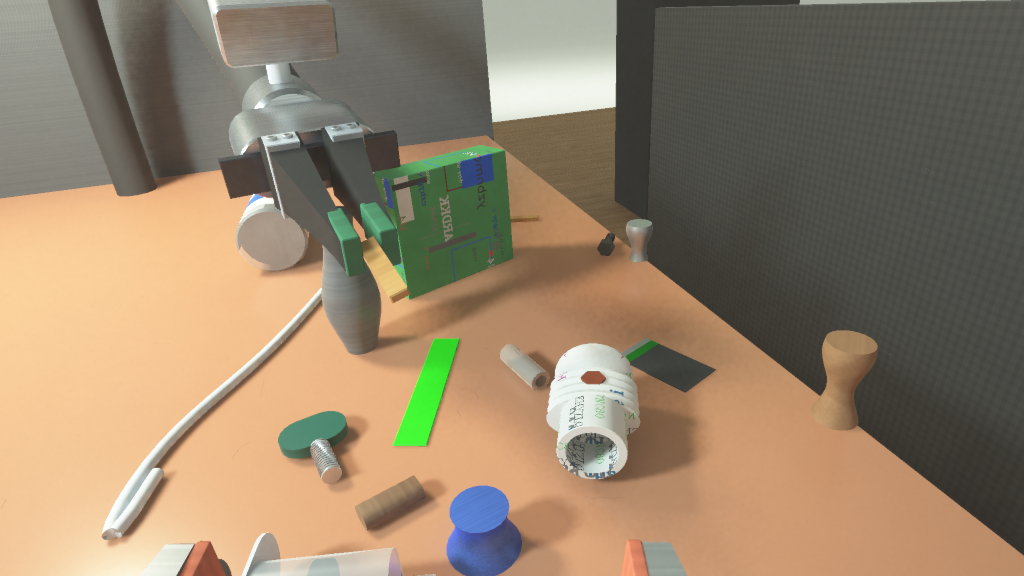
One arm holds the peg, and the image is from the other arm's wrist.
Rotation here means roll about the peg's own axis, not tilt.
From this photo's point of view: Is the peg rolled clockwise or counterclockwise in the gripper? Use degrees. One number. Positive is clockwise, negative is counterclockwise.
-15
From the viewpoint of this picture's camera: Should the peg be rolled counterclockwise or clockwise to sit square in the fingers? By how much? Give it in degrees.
Clockwise, 15°
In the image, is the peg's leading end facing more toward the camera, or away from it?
Toward
